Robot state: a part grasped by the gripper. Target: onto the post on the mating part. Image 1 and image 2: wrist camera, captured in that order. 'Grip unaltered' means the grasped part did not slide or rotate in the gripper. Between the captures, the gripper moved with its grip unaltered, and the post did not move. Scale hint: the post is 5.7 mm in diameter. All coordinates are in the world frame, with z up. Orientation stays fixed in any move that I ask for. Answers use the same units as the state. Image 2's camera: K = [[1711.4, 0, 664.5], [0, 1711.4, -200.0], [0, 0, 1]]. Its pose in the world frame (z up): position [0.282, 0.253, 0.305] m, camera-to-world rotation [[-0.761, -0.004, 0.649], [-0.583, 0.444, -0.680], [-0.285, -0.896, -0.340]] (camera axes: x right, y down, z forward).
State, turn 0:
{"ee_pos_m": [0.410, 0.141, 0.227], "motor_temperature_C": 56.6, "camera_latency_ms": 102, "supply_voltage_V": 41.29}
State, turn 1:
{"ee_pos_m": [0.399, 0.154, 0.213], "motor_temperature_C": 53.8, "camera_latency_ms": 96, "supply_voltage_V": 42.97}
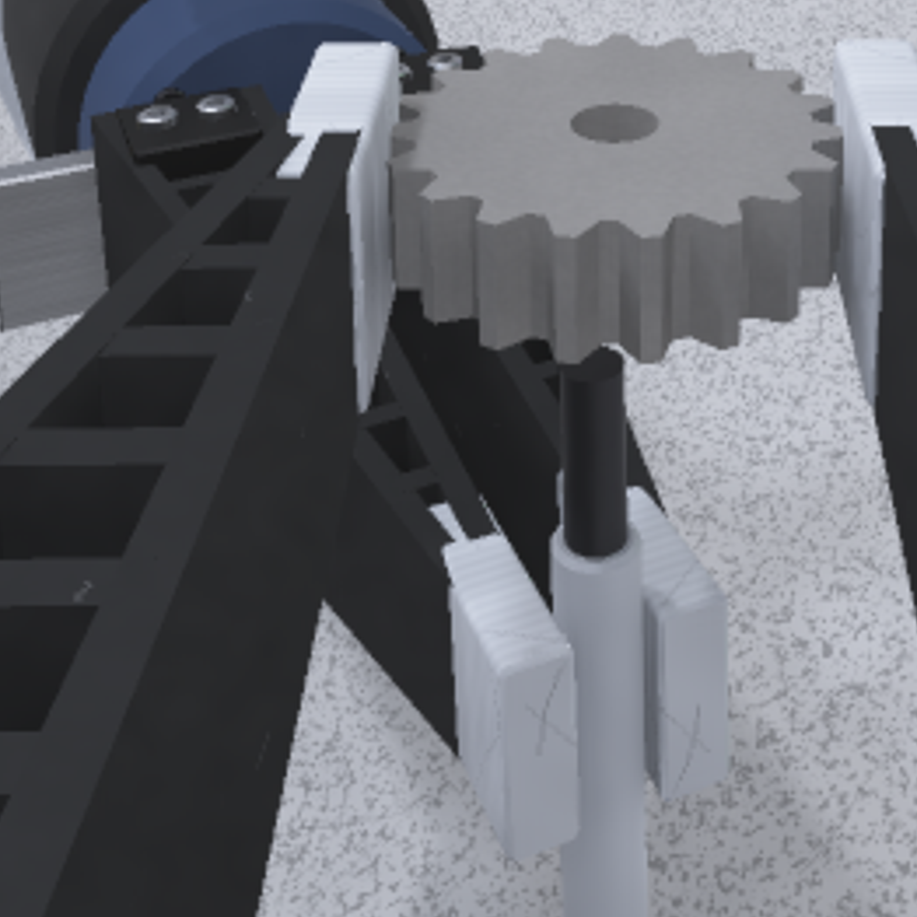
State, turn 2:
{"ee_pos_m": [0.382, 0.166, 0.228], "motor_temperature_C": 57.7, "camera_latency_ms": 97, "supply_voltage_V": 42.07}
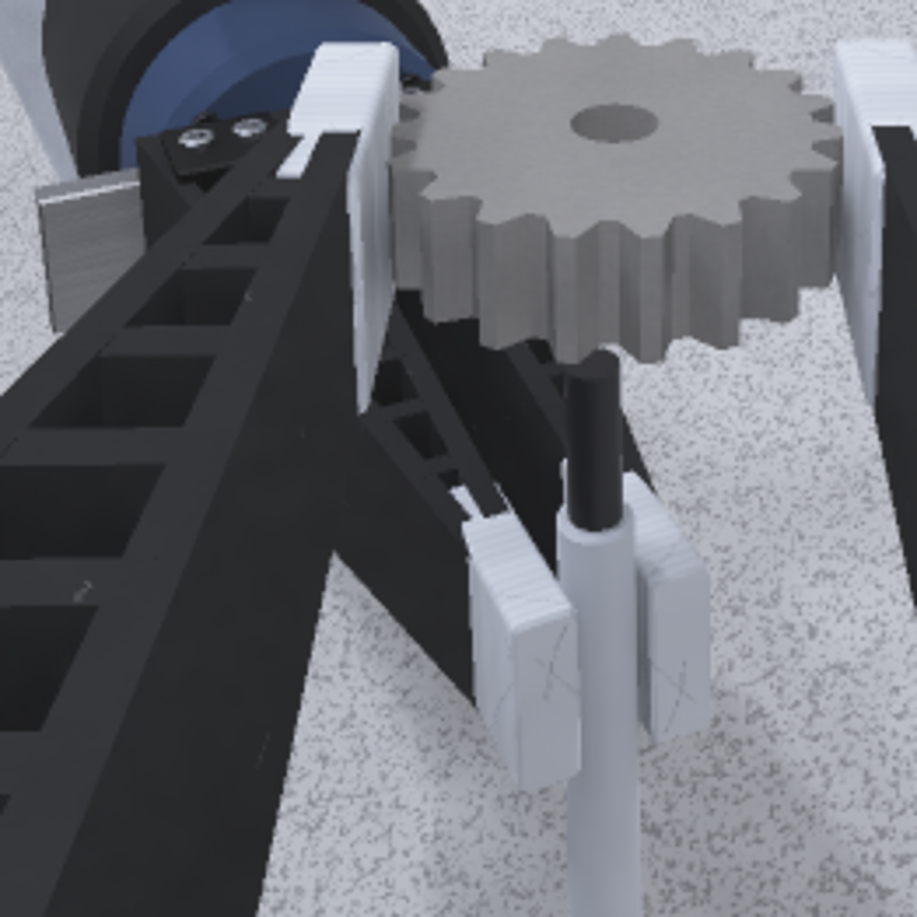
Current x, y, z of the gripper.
[0.382, 0.166, 0.228]
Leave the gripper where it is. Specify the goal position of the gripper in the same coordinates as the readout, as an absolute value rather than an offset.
[0.382, 0.166, 0.228]
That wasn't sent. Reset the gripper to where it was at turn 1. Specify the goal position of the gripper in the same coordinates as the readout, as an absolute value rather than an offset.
[0.399, 0.154, 0.213]
